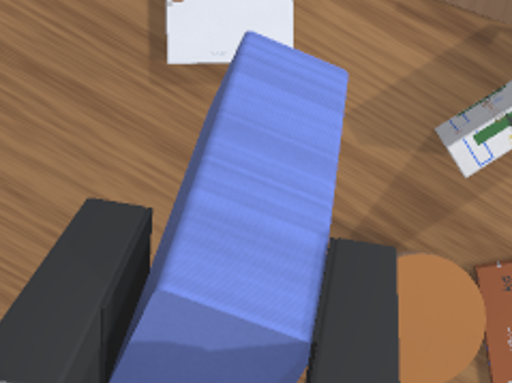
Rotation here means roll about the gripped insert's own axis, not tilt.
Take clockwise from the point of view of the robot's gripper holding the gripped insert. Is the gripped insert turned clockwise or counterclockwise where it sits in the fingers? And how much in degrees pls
17° clockwise
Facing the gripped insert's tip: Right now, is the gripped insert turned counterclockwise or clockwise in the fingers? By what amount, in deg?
17° counterclockwise
